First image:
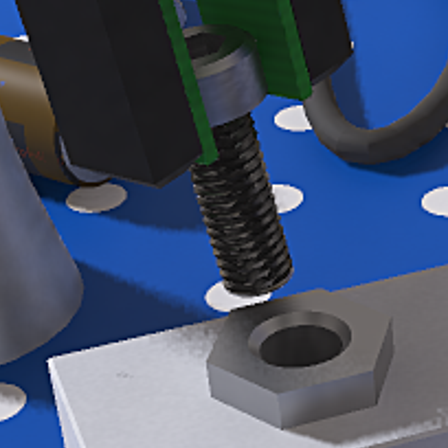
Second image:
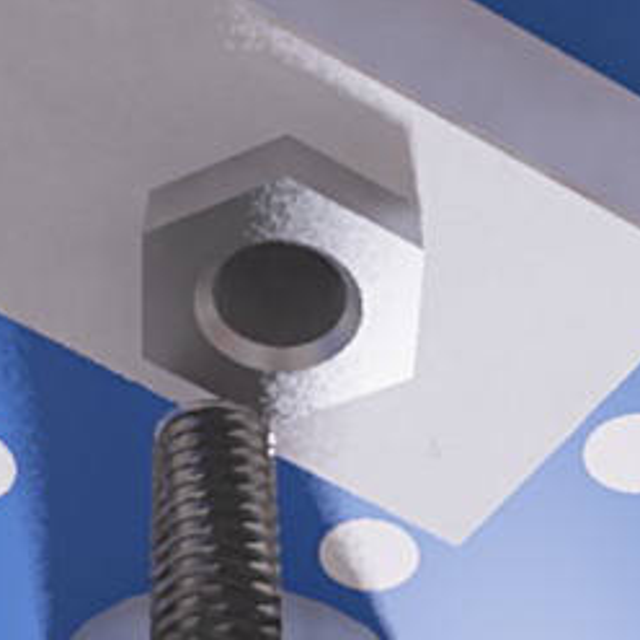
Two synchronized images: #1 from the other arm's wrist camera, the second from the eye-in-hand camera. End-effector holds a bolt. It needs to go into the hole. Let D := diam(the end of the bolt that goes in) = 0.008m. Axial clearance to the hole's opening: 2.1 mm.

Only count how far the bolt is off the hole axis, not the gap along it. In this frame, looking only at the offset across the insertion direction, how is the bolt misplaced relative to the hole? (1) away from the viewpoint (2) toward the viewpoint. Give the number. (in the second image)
1

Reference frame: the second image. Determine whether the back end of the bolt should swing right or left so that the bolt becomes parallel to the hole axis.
Left

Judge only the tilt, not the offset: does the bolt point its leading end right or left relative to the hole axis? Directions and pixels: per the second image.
Left

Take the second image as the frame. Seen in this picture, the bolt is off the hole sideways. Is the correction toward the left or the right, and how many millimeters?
Toward the right, 3.6 mm

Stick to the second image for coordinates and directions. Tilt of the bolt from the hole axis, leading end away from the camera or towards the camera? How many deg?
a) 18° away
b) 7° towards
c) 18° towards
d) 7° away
b

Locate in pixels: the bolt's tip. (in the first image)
[259, 279]

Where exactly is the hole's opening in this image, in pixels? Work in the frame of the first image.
[299, 338]

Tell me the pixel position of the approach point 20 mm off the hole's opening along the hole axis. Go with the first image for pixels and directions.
[280, 168]

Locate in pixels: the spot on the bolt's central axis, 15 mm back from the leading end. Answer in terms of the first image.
[223, 155]

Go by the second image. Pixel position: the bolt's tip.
[213, 435]

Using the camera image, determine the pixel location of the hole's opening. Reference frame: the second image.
[279, 306]

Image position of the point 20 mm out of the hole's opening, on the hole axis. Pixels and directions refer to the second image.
[266, 559]

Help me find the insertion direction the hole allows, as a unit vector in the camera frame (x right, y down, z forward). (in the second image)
[0.09, -0.46, 0.88]

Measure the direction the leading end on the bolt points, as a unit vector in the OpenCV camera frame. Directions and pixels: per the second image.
[0.01, -0.56, 0.83]

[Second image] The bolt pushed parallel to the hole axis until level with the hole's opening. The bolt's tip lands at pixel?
[215, 411]

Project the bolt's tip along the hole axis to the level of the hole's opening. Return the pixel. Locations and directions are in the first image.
[261, 296]

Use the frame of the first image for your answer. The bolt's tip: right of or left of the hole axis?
Left

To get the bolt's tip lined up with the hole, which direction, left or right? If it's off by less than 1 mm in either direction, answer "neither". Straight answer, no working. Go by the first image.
Right

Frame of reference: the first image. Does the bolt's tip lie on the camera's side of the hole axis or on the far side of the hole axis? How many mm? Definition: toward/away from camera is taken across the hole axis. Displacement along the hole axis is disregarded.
9.4 mm to the far side
